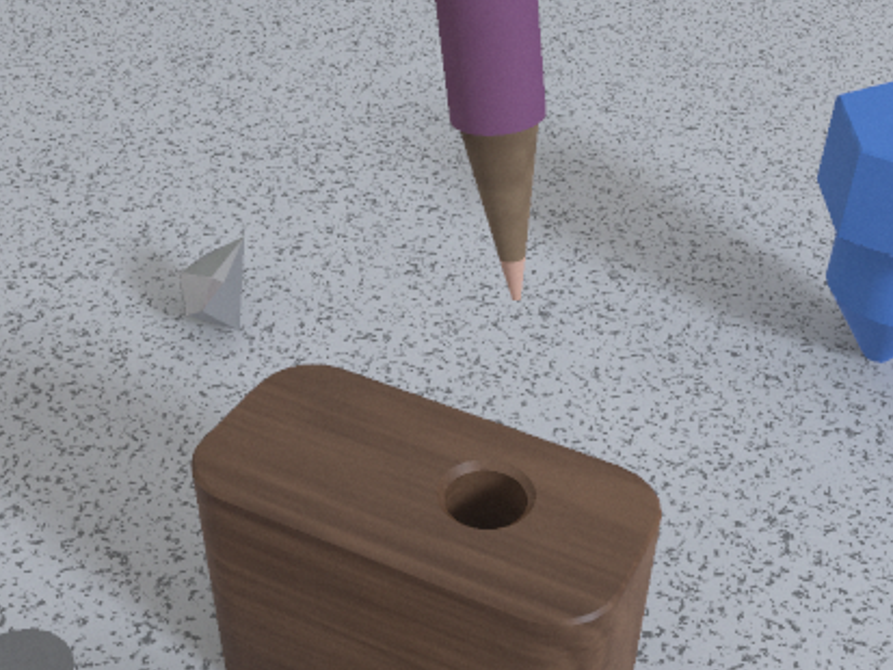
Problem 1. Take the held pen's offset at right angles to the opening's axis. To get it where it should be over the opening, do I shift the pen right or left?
left
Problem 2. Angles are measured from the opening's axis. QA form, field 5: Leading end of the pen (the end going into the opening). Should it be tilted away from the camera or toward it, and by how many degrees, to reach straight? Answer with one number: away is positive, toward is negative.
5.0°
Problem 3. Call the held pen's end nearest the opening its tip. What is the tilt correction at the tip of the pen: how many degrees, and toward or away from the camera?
5.0° away from the camera
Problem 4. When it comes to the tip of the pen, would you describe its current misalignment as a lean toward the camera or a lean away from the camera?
Toward
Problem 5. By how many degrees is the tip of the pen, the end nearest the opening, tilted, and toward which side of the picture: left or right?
7.9° to the right
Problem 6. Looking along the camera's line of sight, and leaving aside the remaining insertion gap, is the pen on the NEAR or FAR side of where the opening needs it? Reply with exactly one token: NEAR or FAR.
FAR
